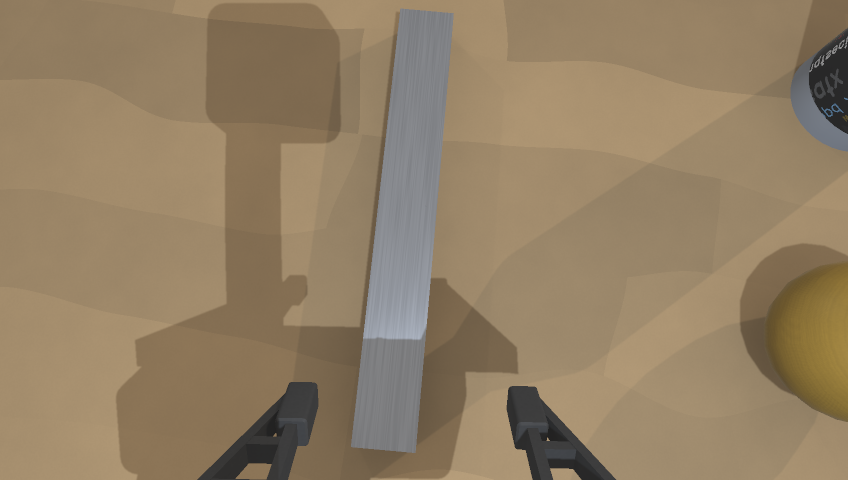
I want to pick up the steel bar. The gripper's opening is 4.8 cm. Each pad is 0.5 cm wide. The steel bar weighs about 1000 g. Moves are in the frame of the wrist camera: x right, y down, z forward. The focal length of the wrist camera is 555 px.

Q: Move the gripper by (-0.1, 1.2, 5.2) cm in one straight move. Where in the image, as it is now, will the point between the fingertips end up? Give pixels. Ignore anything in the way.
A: (413, 389)

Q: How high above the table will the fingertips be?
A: 8.0 cm

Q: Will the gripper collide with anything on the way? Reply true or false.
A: false

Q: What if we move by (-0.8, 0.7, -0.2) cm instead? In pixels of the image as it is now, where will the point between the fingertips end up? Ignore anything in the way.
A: (380, 425)
